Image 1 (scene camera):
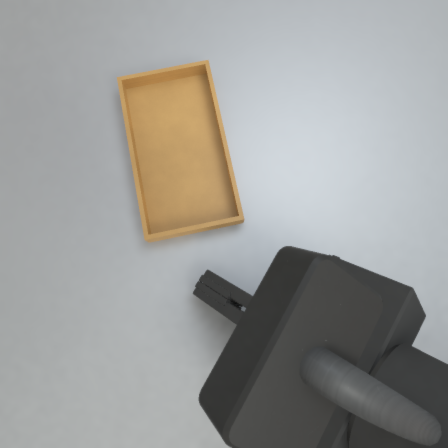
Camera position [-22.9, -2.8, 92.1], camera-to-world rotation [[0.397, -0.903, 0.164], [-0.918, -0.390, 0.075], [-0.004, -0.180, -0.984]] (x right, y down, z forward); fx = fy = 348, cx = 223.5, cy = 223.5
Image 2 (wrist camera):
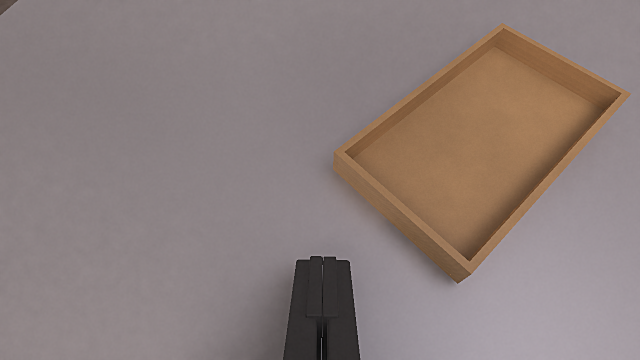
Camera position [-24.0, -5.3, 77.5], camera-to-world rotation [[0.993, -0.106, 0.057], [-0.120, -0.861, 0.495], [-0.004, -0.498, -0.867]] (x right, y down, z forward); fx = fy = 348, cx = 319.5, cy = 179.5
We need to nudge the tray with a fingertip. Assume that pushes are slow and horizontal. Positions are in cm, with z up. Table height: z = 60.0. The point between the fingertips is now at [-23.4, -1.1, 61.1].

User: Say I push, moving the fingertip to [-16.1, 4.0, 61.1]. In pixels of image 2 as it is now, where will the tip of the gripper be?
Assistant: [441, 169]

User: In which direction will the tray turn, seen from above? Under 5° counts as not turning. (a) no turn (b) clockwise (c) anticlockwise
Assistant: a
